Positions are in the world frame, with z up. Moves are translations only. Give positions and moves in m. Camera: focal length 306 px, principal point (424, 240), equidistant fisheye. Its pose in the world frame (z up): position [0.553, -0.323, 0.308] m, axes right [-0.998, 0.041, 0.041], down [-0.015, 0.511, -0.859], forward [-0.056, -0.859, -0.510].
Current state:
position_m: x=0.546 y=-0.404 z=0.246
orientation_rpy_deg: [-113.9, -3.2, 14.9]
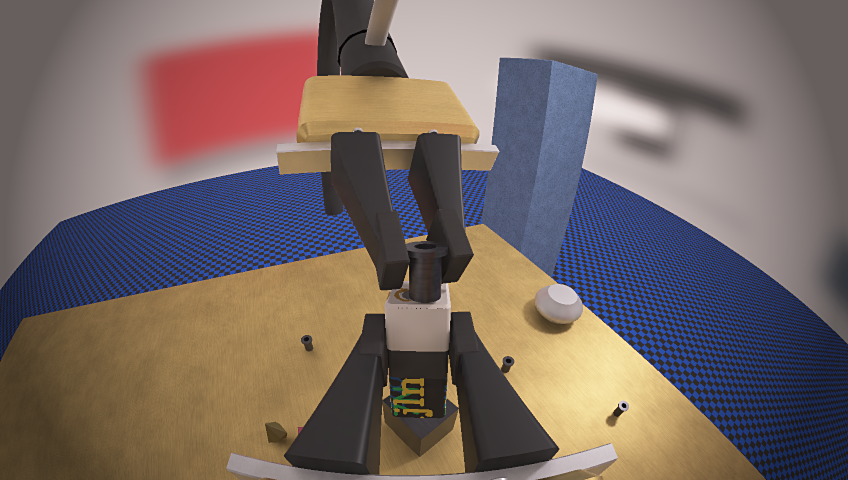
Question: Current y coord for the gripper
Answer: -0.404 m
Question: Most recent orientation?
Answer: [-113.9, -3.2, 14.9]
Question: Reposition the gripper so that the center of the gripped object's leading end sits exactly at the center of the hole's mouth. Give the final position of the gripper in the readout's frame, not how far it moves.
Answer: x=0.548 y=-0.409 z=0.243
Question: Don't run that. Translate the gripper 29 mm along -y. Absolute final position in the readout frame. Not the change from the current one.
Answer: x=0.546 y=-0.433 z=0.246
